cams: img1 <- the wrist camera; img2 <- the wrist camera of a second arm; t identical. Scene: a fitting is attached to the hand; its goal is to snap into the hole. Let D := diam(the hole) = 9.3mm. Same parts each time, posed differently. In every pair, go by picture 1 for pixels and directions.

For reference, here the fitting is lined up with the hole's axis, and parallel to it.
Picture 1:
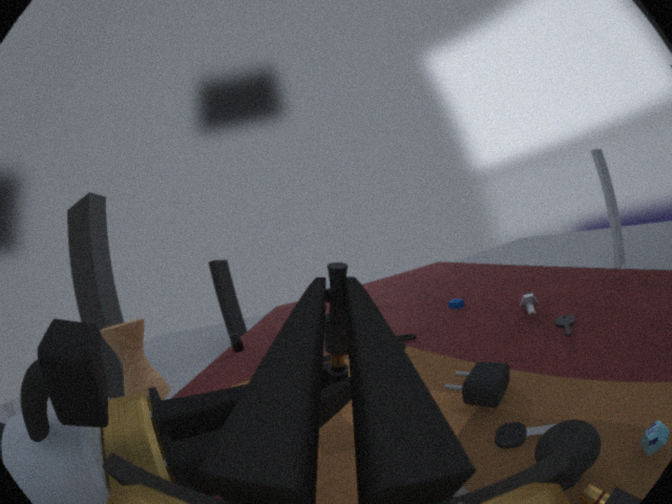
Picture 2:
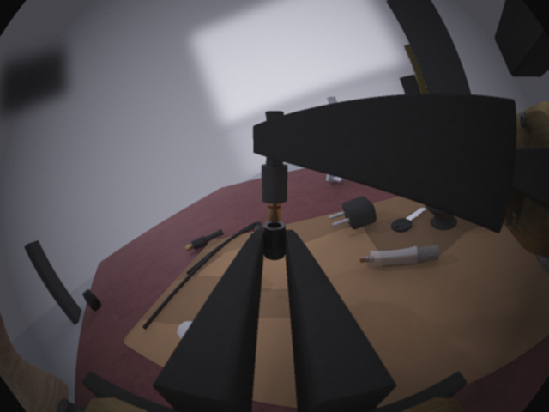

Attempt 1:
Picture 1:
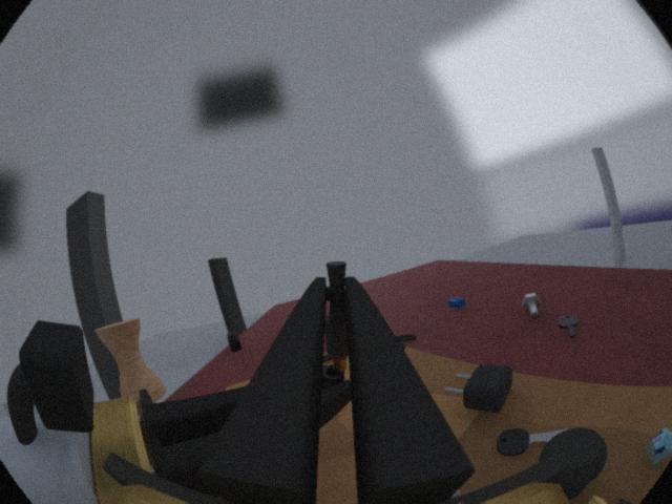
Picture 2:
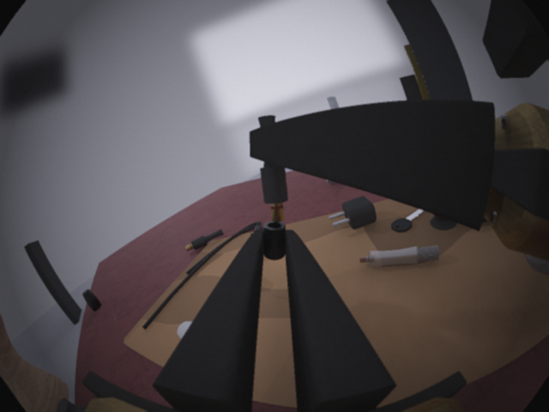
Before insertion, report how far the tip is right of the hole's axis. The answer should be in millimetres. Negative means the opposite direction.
4.4

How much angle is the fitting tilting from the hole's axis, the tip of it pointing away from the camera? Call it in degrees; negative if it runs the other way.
-7
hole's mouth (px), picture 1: x=333, y=371
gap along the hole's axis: 2.1 mm
